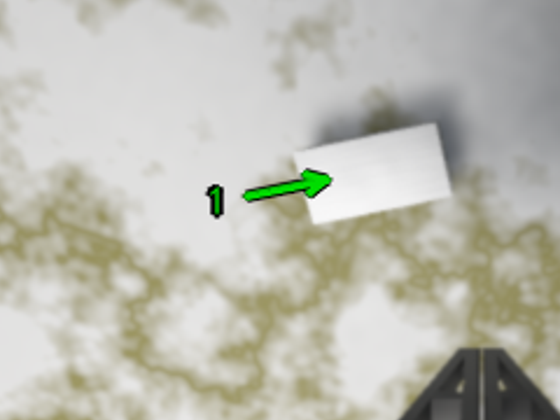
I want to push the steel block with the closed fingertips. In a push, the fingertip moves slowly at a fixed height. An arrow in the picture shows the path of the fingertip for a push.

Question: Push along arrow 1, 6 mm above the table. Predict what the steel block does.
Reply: It slides along with almost no turn.
